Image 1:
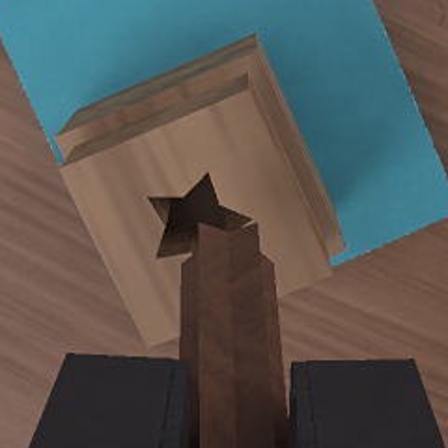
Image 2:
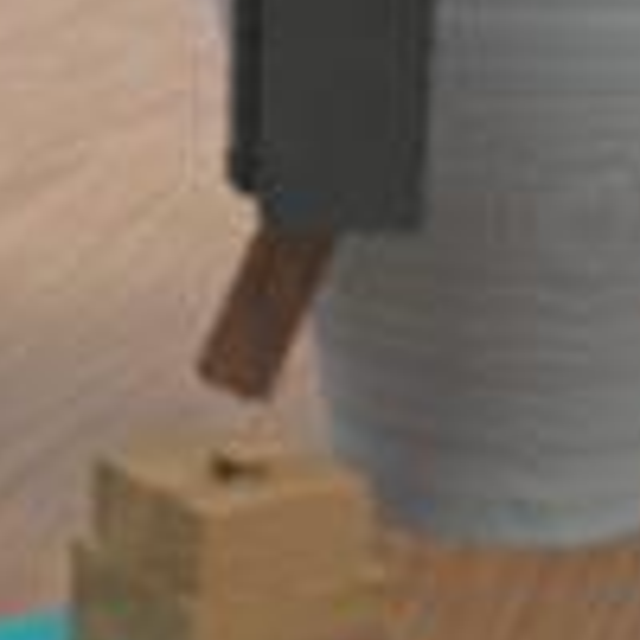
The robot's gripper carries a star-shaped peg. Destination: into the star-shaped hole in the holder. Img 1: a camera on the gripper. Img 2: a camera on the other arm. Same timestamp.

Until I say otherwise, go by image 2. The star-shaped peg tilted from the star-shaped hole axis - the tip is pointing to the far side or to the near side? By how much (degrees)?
7 degrees to the near side

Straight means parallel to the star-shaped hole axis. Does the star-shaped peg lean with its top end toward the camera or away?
away
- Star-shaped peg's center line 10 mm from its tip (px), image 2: (260, 316)
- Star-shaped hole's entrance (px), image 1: (196, 224)
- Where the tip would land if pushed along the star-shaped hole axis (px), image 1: (229, 225)
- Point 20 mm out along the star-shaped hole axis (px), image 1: (186, 287)
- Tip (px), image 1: (227, 252)
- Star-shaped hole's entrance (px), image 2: (231, 469)

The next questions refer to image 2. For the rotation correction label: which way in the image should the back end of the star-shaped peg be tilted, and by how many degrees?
Left, 21°
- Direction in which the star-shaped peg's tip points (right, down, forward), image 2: [-0.36, 0.92, 0.16]
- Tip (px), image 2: (228, 389)
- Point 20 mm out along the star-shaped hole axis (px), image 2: (237, 314)

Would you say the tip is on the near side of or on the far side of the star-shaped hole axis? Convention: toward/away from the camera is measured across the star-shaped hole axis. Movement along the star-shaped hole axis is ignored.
Far side

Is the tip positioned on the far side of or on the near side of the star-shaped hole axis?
Far side
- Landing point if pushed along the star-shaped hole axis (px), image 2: (225, 459)

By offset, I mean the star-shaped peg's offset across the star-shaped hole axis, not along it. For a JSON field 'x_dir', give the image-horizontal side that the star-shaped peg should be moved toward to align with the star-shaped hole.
right

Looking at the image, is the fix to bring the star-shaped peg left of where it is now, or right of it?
The fix is to bring it right.
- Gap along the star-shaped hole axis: 9 mm
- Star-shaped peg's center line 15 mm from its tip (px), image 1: (231, 353)

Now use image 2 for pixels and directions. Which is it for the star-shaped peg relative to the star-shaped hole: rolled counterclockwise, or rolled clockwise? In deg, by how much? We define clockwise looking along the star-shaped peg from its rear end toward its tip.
25 degrees clockwise

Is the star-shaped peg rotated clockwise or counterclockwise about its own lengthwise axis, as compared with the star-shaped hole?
Clockwise

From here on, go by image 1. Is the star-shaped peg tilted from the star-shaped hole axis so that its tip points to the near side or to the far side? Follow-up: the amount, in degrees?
21 degrees to the near side

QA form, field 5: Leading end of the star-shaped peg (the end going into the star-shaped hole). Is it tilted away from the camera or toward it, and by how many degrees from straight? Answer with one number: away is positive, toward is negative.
-21°

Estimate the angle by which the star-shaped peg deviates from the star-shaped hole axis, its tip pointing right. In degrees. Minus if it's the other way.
-5

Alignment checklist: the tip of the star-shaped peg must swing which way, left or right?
right
